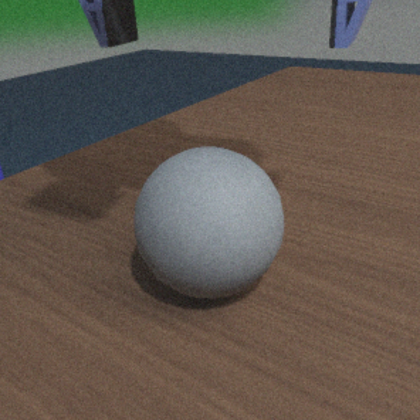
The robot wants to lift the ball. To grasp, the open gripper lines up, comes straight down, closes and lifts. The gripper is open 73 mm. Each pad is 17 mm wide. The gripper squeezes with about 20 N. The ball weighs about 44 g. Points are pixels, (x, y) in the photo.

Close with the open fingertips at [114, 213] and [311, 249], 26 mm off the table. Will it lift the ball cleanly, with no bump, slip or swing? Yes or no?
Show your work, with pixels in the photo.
Way in: clear.
The fingers overlap it by 26 mm from their tips.
Width at the pads: 51 mm
Once gripped, the pads press on it head-on.
Weight: about 44 g
Center of mass: [208, 221], 6 mm horizontally from the middle of where it's gripped
The pads can hold that.
Answer: Yes
